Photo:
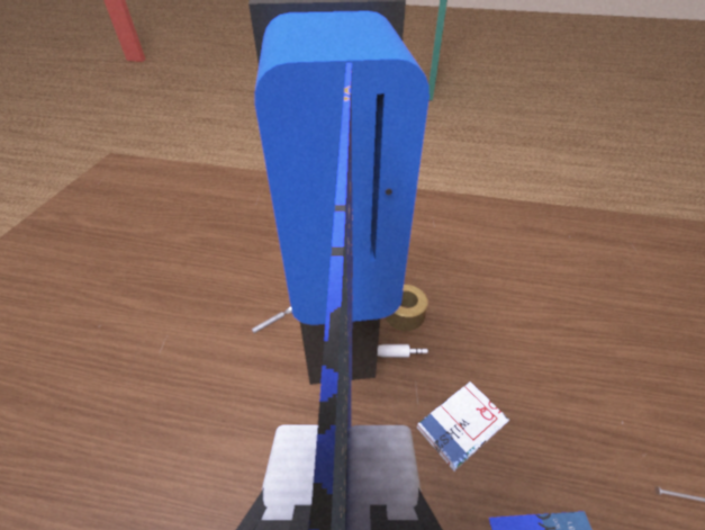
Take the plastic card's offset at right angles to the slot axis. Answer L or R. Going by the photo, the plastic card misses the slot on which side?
L

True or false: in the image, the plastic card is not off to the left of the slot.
False

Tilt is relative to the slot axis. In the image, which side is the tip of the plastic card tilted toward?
Right

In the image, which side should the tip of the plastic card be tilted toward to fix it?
Left

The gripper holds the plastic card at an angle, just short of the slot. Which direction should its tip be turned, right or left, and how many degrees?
Left, 6 degrees

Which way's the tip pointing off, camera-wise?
Away from the camera.

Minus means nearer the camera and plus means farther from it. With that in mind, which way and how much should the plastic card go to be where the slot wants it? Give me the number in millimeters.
+11.7 mm

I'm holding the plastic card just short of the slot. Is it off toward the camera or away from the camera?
It's off toward the camera.

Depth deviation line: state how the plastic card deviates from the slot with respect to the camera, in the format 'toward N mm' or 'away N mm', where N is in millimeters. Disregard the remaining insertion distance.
toward 11.7 mm
